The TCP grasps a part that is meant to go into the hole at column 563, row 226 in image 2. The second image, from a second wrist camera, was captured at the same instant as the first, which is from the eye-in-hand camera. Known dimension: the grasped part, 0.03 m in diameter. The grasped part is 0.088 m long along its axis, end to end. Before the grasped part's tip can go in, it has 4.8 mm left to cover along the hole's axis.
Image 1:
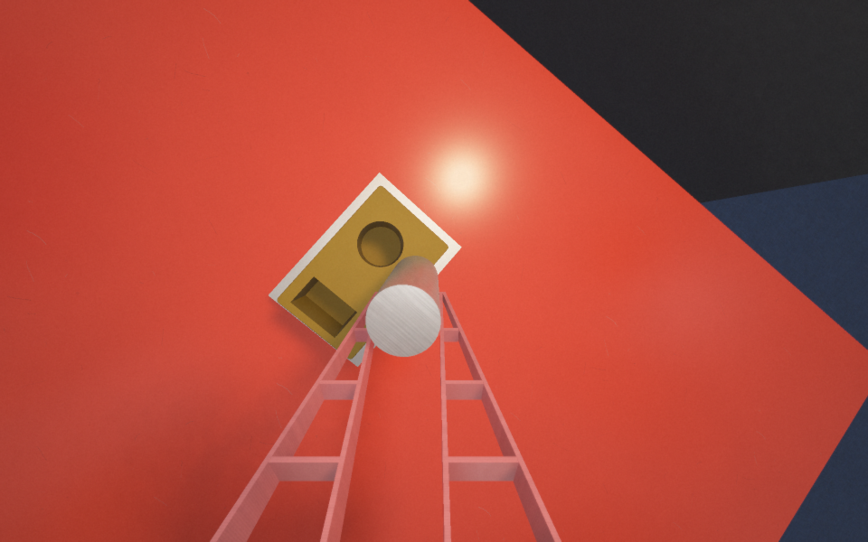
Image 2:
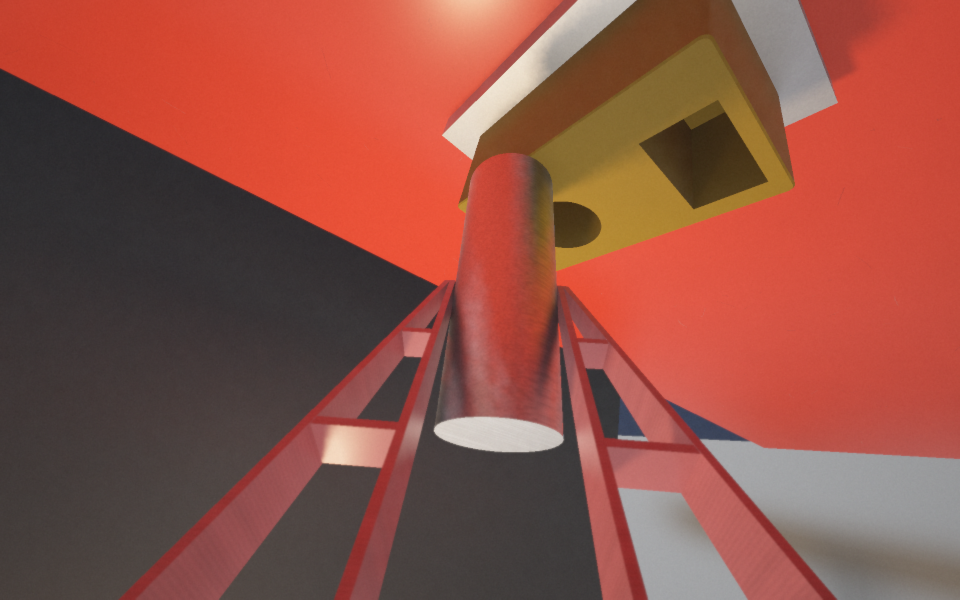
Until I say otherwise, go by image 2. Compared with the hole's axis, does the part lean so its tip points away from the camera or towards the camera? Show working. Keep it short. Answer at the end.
If it were straight, the part would be seen about 48° from end-on
It's seen about 39° from end-on
Its tail end leans 48 - 39 = 9° towards the camera, so its tip points away from the camera
Answer: Away
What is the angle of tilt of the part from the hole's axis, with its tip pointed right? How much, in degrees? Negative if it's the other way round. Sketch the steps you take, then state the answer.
Tip at [510, 189]
50 mm back along its center line: [504, 302]
If it were straight, that would be at [480, 311]
The difference has a component of 23.5 px right
At about 3.33 px/mm, that's 23.5 / 3.33 = 7.1 mm
Its tail end leans asin(7.1 / 50) = 8° that way, so its tip points left
Answer: -8
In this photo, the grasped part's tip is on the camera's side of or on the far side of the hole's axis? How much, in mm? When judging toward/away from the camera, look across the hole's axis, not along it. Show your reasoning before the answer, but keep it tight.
Tip at [510, 189], hole at [563, 226]
Gap along the axis ≈ 4.8 mm
Pushed straight in, it lands at [513, 179]
Its miss has a component of 37.9 px towards the camera
Scale that way ≈ 1.73 px/mm
Offset = 37.9 / 1.73 = 21.9 mm
Answer: Camera's side, 21.9 mm
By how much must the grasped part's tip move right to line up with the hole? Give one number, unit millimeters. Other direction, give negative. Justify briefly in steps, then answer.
Tip at [510, 189], hole at [563, 226]
Gap along the axis ≈ 4.8 mm
Pushed straight in, it lands at [513, 179]
Its miss has a component of 58.2 px left
Scale that way ≈ 2.55 px/mm
Offset = 58.2 / 2.55 = 22.8 mm
Answer: 22.8
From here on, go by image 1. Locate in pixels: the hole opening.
[380, 244]
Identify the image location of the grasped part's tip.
[415, 278]
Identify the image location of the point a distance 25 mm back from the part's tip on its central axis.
[412, 286]
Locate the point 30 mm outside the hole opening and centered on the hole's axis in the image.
[379, 242]
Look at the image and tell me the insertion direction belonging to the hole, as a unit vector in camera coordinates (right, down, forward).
[-0.15, -0.04, 0.99]
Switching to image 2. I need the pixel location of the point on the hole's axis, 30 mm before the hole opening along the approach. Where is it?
[553, 288]
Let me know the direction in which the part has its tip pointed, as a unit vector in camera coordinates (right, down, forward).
[0.08, -0.83, 0.56]
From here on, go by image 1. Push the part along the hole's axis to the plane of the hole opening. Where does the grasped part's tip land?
[414, 277]
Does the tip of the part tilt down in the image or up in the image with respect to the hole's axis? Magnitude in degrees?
Up, 8°
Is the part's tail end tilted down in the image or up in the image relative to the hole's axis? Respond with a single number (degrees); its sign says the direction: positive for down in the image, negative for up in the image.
8
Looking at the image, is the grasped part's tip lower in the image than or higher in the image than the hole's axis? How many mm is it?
Lower, 22.3 mm
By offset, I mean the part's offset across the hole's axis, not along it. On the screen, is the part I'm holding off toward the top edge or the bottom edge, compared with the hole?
bottom
